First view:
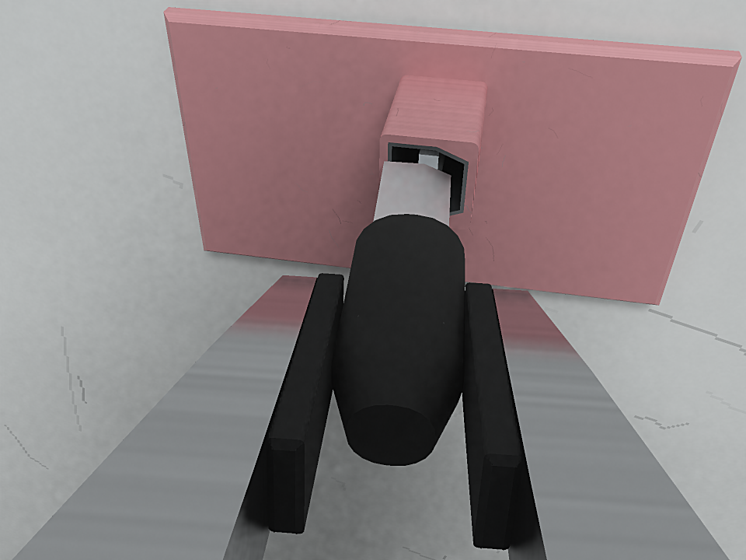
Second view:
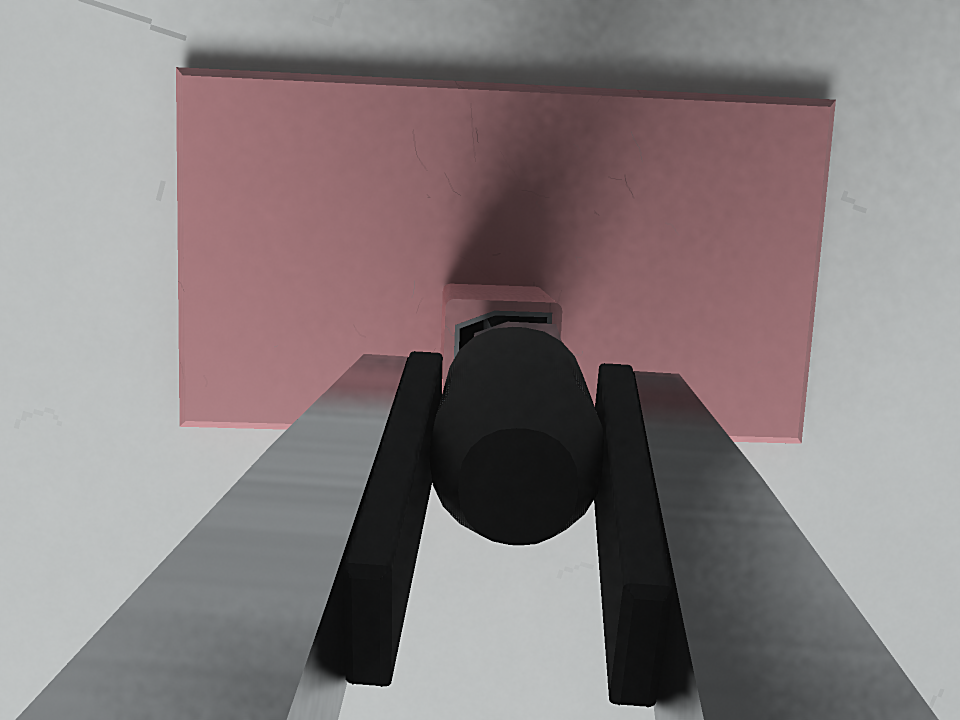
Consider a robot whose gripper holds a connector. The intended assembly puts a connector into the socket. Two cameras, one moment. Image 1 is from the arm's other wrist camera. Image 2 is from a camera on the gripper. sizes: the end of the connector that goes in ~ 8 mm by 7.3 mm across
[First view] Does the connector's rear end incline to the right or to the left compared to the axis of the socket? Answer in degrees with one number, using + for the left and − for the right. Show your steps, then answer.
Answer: Tip at (416, 194)
30 mm back along its center line: (395, 391)
If it were straight, that would be at (366, 395)
The difference has a component of 27.2 px to the right
At about 12.38 px/mm, that's 27.2 / 12.38 = 2.2 mm
Its rear end leans asin(2.2 / 30) = 4° that way, so its tip points to the left
So: -4

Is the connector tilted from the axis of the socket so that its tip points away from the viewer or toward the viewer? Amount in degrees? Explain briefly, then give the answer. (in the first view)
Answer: Tip at (416, 194)
30 mm back along its center line: (395, 391)
If it were straight, that would be at (366, 395)
The difference has a component of 9.7 px toward the viewer
At about 8.21 px/mm, that's 9.7 / 8.21 = 1.2 mm
Its rear end leans asin(1.2 / 30) = 2° that way, so its tip points away from the viewer
So: Away, 2°

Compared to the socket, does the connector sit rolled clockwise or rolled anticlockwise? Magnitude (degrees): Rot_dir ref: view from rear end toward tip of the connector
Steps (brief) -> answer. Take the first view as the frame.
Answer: Across its tip, its midline runs from (383, 191) to (448, 196)
Matched to the socket, that would run from (383, 191) to (448, 196)
So it's rolled about 0°
So: 0°

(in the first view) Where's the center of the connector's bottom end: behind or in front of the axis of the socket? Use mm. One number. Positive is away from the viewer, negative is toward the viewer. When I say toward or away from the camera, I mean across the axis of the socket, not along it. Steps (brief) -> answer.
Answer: Tip at (416, 194), socket at (426, 183)
Gap along the axis ≈ 2.1 mm
Pushed straight in, it lands at (418, 183)
Its miss has a component of 2.1 px away from the viewer
Scale that way ≈ 7.49 px/mm
Offset = 2.1 / 7.49 = 0.3 mm
So: 0.3
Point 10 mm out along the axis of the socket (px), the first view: (414, 235)
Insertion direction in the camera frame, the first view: [0.18, -0.63, 0.76]
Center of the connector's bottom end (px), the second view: (513, 364)
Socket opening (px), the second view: (501, 362)
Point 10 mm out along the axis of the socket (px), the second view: (510, 383)
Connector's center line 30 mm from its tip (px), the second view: (517, 463)
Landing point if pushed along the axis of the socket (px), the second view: (511, 361)

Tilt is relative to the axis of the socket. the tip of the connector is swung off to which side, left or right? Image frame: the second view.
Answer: right

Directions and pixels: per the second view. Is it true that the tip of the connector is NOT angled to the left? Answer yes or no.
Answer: yes

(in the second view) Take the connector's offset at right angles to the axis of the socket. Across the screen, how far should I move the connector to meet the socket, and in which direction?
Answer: 0.9 mm to the left

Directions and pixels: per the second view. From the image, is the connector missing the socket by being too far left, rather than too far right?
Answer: No
